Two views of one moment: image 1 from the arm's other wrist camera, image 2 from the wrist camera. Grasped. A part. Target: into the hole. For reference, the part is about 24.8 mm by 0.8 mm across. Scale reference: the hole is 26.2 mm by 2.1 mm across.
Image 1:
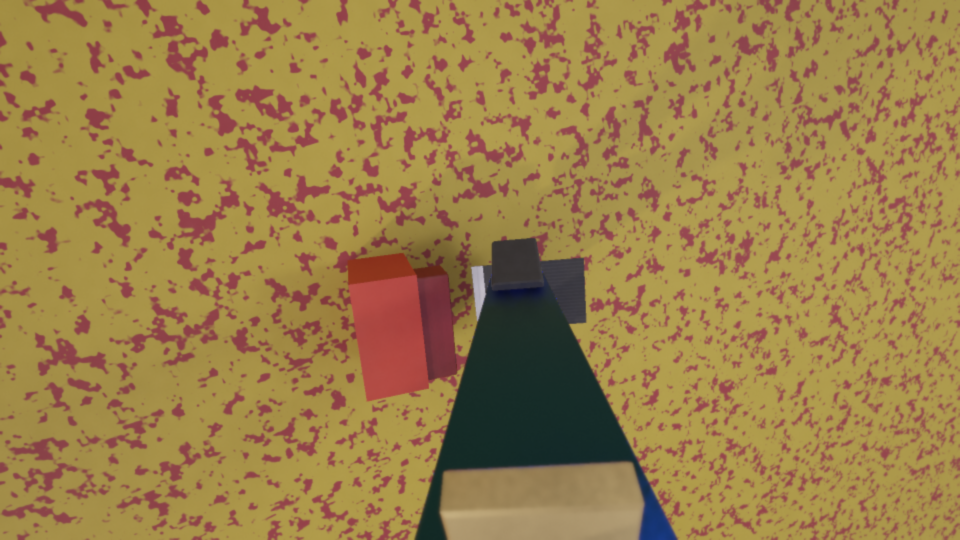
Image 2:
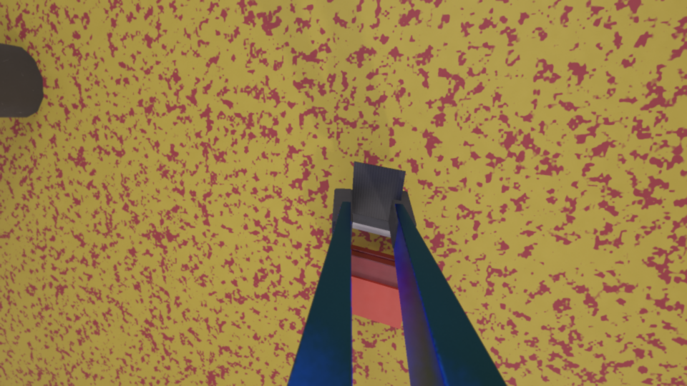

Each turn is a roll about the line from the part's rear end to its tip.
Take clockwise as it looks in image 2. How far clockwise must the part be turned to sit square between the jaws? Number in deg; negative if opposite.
-18

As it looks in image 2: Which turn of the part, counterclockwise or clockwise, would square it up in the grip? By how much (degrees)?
Counterclockwise, 18°

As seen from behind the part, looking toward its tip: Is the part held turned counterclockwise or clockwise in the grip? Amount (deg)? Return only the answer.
Clockwise, 18°

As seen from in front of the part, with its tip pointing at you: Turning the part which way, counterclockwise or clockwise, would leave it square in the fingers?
Clockwise
